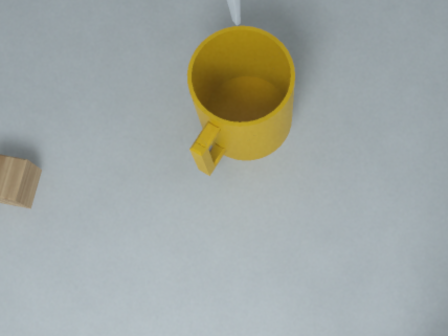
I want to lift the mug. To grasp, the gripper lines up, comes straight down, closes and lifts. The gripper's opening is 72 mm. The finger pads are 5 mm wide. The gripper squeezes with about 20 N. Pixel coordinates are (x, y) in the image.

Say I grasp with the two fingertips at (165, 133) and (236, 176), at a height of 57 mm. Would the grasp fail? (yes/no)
no
